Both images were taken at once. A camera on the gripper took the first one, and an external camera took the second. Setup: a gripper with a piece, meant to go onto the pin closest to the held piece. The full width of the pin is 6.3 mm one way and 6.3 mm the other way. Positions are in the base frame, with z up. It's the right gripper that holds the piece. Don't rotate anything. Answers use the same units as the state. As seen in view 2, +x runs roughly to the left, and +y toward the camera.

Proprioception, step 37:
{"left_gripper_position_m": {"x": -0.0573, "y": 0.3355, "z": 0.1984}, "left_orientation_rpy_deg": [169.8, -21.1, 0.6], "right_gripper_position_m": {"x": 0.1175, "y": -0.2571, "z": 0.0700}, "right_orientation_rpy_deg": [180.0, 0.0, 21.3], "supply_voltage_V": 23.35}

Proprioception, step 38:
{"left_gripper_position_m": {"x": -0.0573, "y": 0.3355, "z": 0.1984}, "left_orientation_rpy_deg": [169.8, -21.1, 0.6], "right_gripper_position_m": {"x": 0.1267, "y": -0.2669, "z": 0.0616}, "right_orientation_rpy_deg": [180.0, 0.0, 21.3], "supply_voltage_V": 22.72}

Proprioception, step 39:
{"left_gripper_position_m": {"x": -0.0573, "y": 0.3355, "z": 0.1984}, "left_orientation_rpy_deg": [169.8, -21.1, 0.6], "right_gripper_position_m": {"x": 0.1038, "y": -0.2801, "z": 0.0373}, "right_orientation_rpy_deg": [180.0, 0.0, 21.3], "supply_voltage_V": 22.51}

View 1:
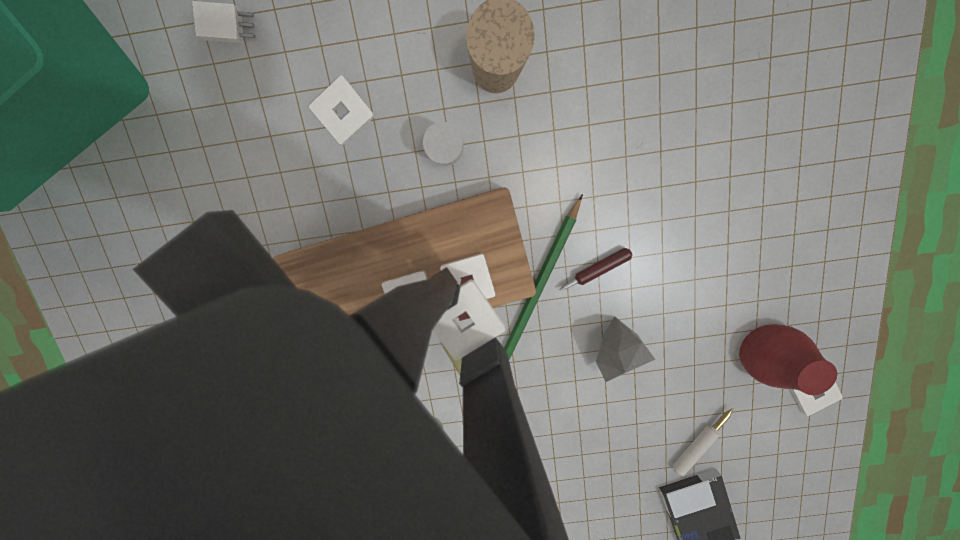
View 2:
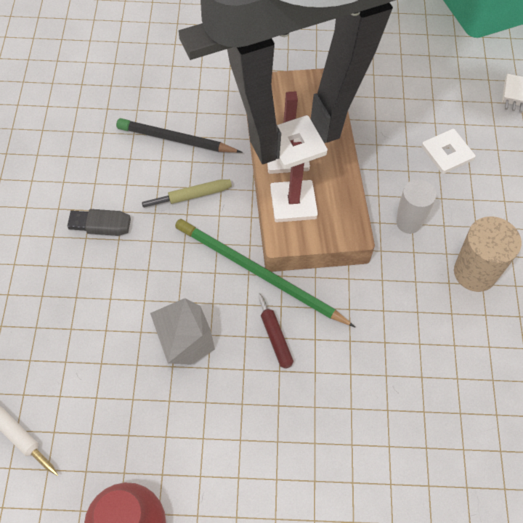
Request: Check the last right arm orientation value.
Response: [180.0, 0.0, 21.3]

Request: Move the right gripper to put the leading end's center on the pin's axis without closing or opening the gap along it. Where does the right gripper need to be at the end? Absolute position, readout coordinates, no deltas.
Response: {"x": 0.1015, "y": -0.2796, "z": 0.0373}

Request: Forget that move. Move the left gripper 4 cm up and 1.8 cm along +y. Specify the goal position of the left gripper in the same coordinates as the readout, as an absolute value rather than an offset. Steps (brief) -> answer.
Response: Now at {"x": -0.0573, "y": 0.3355, "z": 0.1984}
Move by {"x": 0.0000, "y": 0.0180, "z": 0.0400}
x: -0.0573 + 0.0000 = -0.0573
y: 0.3355 + 0.0180 = 0.3535
z: 0.1984 + 0.0400 = 0.2384
Answer: {"x": -0.0573, "y": 0.3535, "z": 0.2384}
